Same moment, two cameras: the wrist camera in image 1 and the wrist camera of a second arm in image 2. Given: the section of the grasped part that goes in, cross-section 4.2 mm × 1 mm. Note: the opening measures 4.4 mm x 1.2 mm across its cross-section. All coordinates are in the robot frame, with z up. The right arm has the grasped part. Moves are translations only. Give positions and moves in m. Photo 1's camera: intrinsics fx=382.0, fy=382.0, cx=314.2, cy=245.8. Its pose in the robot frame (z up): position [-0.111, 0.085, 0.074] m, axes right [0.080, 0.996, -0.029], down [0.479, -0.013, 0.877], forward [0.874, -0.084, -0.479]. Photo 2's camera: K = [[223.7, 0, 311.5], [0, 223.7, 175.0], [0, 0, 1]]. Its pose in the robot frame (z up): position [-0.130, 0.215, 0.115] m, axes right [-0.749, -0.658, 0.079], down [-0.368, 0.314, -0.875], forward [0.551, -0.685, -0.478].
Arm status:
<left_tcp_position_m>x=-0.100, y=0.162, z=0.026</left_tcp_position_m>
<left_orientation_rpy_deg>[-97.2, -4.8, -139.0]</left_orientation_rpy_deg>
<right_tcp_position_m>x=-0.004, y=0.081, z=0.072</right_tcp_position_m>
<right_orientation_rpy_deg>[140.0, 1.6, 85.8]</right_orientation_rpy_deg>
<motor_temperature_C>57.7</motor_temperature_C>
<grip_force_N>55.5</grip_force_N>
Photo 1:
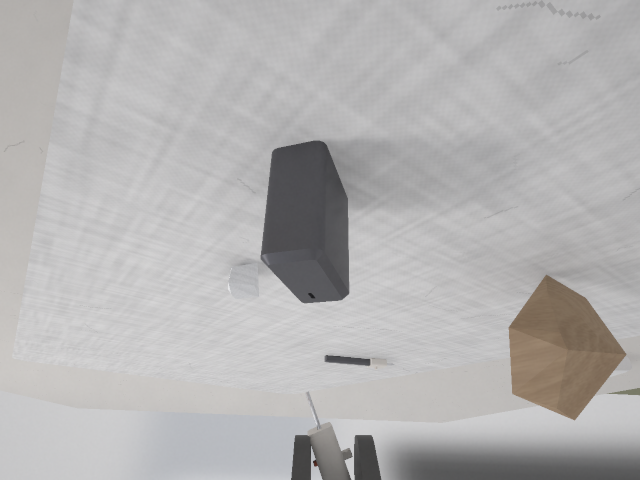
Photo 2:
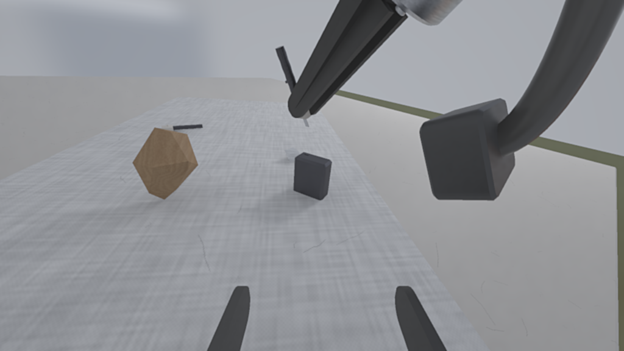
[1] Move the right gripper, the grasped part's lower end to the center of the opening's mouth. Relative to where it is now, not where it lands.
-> x=-0.002, y=0.001, z=-0.025

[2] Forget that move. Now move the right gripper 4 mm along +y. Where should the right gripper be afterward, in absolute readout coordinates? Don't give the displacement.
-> x=-0.004, y=0.085, z=0.072
